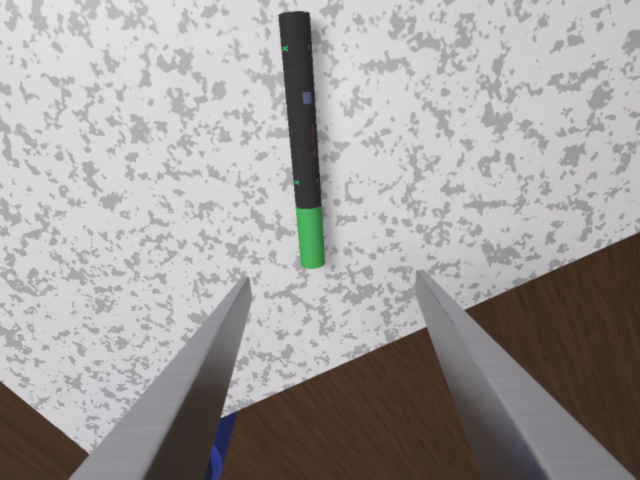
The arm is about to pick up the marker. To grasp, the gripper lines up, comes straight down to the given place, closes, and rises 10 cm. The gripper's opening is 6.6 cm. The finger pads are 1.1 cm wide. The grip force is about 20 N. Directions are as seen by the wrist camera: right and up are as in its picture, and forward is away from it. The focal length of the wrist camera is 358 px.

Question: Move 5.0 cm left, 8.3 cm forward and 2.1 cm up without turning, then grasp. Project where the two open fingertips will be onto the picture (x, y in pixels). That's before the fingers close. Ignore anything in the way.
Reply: (197, 236) and (300, 232)

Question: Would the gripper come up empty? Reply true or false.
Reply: true

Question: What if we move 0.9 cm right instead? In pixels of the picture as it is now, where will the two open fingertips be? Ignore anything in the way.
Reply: (272, 287) and (437, 281)

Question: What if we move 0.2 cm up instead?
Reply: (250, 281) and (415, 275)
